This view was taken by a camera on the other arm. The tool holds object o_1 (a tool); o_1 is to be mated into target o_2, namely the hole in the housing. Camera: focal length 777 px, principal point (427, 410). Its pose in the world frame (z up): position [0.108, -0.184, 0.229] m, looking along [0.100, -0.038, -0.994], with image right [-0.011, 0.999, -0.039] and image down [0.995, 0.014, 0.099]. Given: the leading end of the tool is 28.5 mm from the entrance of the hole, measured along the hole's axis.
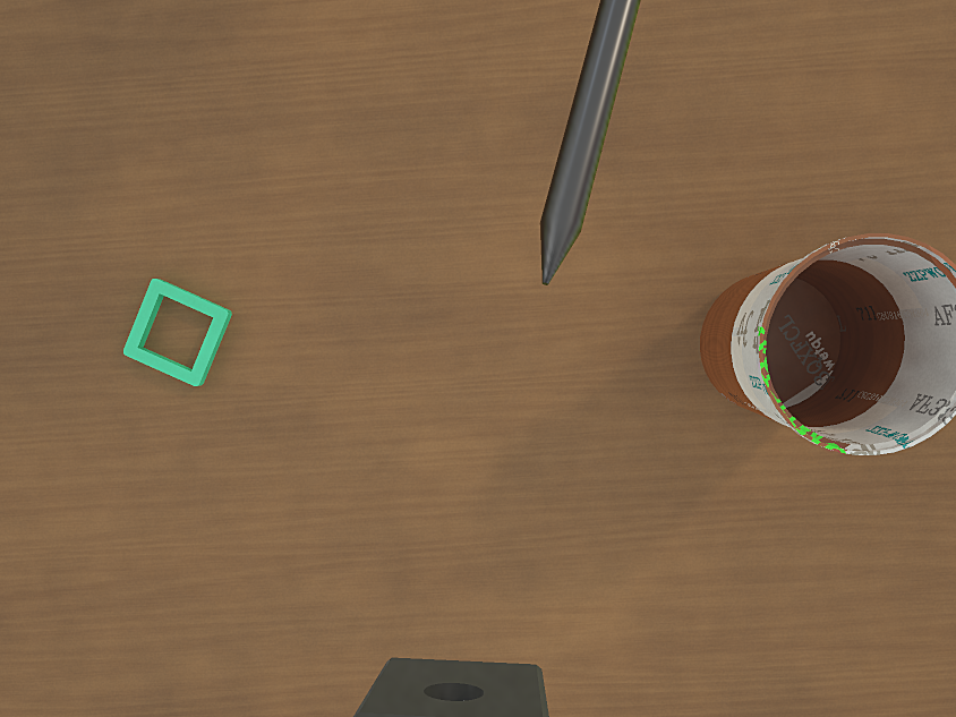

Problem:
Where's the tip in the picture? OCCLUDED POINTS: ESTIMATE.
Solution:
(545, 283)
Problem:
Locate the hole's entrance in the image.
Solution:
(453, 691)
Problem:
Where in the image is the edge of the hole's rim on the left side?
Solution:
(423, 690)
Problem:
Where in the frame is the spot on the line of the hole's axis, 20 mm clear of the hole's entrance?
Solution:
(459, 390)
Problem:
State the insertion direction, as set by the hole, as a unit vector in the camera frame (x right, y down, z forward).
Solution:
[-0.02, 1.00, -0.06]
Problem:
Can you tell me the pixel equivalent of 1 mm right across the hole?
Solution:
15.1
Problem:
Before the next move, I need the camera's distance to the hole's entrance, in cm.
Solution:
5.5 cm
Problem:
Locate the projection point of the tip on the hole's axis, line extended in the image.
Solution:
(461, 267)
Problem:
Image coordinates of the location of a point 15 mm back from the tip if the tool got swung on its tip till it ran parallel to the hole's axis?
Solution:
(547, 87)
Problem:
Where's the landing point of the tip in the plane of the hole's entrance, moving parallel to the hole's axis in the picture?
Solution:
(541, 674)
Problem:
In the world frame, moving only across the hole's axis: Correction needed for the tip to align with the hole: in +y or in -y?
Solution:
-y
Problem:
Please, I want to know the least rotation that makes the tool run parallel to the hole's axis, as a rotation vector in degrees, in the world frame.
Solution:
[-2, 9, 14]
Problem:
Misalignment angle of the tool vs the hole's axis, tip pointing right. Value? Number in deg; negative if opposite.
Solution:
-14
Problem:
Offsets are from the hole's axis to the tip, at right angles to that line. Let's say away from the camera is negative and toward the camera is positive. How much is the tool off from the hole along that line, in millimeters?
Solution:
-5.1 mm
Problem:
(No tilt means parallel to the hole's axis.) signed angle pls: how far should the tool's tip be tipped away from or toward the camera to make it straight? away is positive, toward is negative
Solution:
+10°
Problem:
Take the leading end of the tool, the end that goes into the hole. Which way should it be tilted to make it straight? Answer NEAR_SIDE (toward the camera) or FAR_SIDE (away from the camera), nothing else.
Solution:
FAR_SIDE
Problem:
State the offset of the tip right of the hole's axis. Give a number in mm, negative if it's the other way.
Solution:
6.0
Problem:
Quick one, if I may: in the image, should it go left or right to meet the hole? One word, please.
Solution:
left
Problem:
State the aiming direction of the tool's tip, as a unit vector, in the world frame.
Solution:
[0.92, -0.25, 0.31]
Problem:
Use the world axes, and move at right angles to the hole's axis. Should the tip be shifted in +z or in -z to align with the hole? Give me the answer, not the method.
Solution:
+z
